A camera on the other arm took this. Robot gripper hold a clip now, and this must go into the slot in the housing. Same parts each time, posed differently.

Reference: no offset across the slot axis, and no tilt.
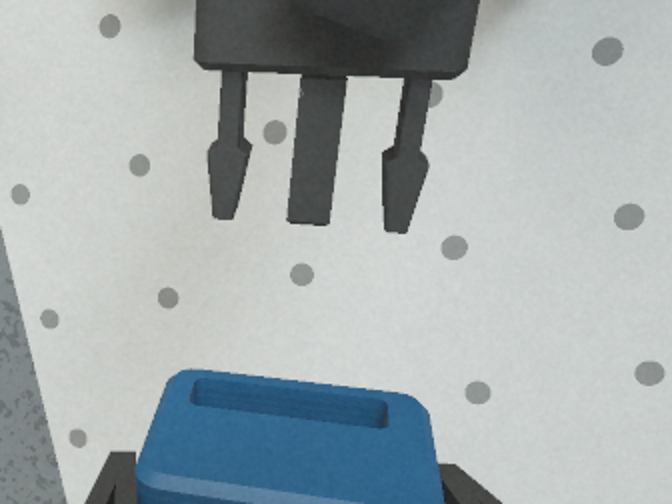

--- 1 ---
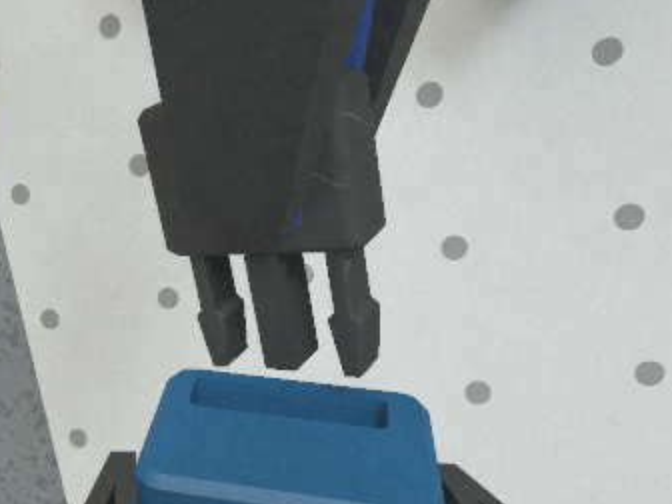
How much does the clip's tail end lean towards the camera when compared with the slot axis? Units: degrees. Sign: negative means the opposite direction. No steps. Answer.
-1

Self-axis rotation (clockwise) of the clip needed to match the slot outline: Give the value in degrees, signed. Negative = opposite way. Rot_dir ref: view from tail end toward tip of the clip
-23

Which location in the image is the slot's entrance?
[287, 402]

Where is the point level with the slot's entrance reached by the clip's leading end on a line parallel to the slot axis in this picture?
[290, 380]

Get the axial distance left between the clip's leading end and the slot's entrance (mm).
3 mm

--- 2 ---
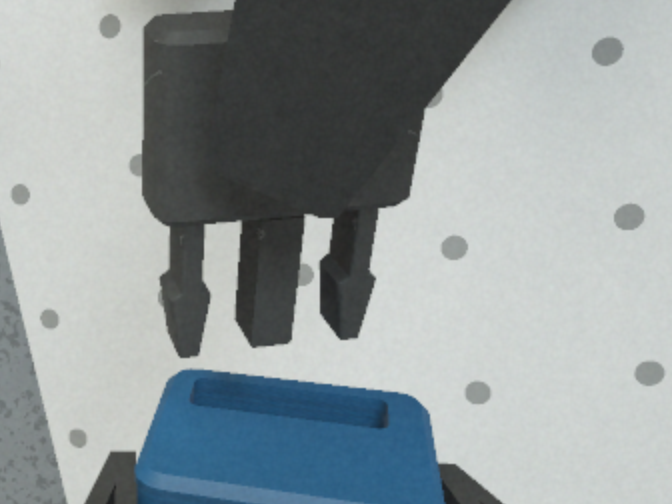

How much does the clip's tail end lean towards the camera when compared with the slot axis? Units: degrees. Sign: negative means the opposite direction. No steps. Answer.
6

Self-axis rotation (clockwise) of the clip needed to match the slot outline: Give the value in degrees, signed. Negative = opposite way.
24

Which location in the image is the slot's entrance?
[287, 402]

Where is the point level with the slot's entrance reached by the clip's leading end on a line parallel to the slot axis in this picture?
[253, 421]

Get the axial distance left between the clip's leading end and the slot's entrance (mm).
12 mm

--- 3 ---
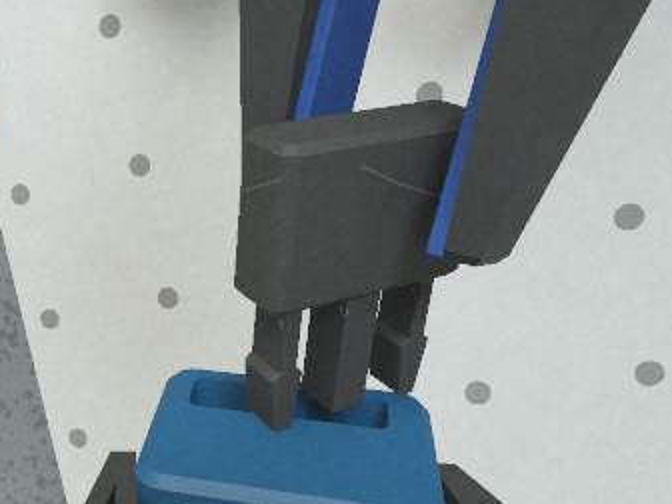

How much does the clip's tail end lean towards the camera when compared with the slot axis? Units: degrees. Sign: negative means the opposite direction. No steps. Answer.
3

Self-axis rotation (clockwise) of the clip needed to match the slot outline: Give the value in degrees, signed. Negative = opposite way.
38

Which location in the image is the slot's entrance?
[287, 402]

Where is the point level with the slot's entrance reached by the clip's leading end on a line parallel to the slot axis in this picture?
[330, 402]

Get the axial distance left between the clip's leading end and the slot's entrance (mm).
1 mm

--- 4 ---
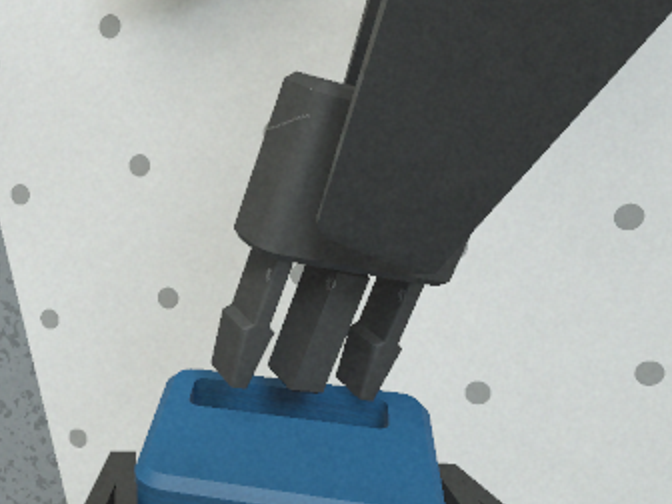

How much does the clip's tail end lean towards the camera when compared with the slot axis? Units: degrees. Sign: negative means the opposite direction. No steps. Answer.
-7

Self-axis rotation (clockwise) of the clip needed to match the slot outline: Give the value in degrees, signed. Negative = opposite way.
32

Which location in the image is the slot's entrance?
[287, 402]

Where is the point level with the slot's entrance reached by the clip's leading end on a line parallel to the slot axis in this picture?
[290, 402]

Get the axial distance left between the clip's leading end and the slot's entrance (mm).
3 mm

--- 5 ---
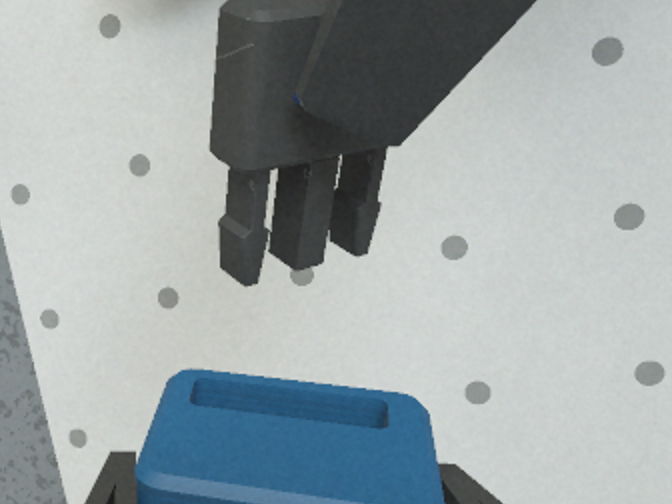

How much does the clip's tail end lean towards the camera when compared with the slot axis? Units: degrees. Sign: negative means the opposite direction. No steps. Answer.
6

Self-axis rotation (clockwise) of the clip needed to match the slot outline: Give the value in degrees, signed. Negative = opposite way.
41

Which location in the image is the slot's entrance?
[287, 402]

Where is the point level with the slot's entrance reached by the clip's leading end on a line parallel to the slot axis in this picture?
[286, 336]

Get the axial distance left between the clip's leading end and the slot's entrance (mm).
12 mm

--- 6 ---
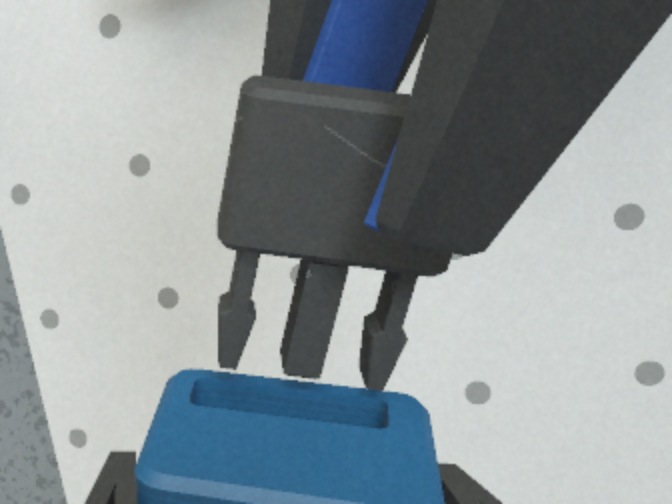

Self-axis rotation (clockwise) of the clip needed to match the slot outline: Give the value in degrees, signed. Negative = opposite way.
8

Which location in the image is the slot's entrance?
[287, 402]

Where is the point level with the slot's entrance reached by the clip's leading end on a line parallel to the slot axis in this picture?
[296, 382]

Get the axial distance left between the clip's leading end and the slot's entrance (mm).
2 mm

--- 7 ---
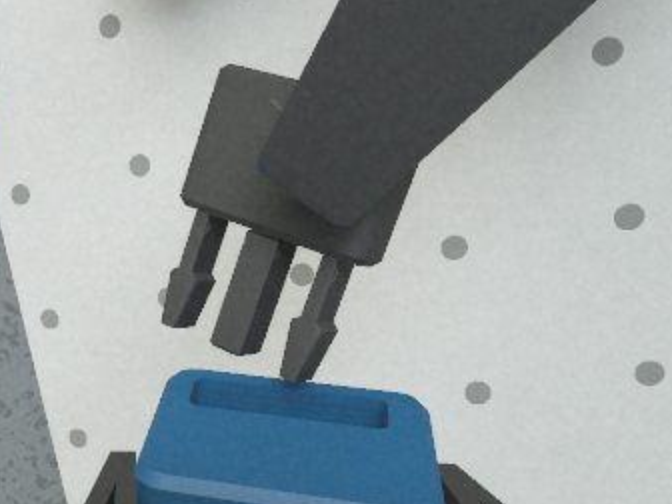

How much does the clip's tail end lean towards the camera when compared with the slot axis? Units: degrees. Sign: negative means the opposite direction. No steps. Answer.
-15

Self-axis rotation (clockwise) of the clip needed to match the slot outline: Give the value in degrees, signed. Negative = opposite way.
-25

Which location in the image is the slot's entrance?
[287, 402]

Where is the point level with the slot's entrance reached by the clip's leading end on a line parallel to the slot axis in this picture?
[232, 366]

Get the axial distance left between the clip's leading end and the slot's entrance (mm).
3 mm
